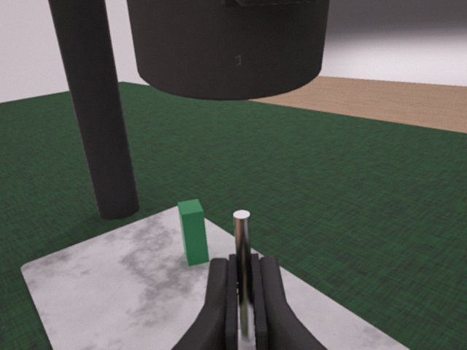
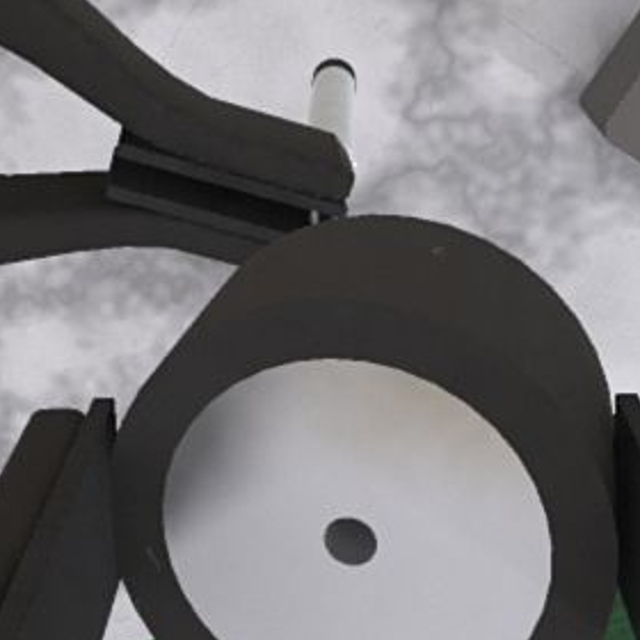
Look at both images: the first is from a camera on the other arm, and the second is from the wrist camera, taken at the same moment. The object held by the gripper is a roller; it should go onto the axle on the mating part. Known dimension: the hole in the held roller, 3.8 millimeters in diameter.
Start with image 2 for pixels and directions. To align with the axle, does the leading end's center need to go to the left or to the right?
Left
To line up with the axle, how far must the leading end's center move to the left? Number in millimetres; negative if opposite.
+6.7
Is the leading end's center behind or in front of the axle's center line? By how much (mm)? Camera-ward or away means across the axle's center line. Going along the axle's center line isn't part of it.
Behind, 1.2 mm
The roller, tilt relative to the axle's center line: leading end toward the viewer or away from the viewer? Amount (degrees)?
Away, 1°
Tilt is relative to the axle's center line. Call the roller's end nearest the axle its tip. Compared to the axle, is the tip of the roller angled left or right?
Right.
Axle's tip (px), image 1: (241, 214)
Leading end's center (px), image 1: (229, 66)
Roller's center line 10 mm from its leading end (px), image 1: (228, 13)
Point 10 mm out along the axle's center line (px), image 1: (239, 171)
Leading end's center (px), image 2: (393, 415)
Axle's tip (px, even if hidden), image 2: (321, 265)
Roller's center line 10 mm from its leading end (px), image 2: (371, 478)
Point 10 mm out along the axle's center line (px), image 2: (318, 303)
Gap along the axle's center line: 29.7 mm
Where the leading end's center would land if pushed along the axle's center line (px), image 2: (384, 275)
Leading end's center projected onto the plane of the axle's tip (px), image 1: (236, 200)
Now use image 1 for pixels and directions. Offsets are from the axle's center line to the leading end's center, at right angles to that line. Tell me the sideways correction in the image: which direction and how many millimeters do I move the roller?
Right, 0.9 mm
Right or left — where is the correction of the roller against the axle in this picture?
Right
